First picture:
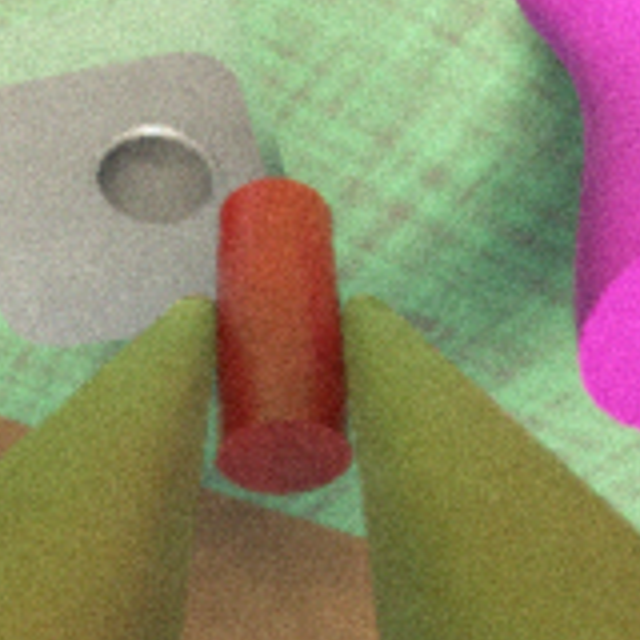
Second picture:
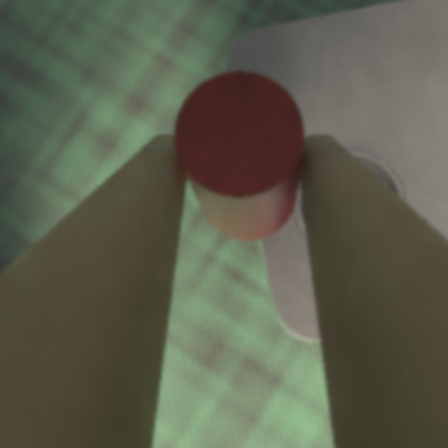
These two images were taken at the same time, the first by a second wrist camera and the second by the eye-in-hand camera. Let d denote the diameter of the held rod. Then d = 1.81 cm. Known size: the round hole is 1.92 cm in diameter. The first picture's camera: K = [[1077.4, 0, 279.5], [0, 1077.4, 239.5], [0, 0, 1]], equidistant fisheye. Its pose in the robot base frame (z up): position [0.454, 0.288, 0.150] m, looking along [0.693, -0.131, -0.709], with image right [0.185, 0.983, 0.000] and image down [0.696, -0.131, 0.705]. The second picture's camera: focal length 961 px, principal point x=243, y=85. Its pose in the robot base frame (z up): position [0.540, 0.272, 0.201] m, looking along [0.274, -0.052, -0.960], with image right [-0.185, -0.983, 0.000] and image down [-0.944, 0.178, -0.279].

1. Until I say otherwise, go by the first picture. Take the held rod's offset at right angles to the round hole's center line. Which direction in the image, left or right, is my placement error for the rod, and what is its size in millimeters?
Right, 20 mm

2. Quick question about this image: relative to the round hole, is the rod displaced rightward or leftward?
It's displaced rightward.
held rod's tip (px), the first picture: x=274, y=220
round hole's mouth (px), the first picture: x=154, y=181
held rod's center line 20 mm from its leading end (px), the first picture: x=278, y=316
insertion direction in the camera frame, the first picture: [0.00, -0.71, 0.71]
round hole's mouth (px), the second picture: x=350, y=204
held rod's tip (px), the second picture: x=247, y=191
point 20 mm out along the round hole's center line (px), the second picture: x=362, y=185
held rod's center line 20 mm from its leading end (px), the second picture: x=244, y=169
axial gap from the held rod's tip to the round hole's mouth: 8 mm
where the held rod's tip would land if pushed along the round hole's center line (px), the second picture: x=247, y=198
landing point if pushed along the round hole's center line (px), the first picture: x=274, y=185
